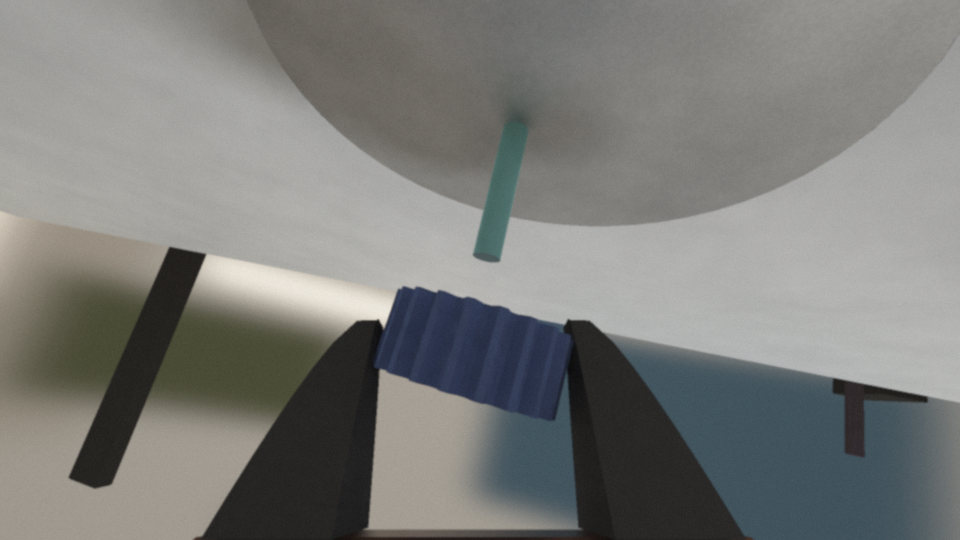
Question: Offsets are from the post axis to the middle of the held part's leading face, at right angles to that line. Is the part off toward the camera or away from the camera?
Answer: away from the camera
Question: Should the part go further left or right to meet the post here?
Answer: left
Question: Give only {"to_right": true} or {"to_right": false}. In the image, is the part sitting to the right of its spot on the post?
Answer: {"to_right": true}
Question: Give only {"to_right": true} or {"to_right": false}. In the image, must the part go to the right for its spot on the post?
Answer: {"to_right": false}
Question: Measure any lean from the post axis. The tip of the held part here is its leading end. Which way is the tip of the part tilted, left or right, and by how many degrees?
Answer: Right, 4 degrees
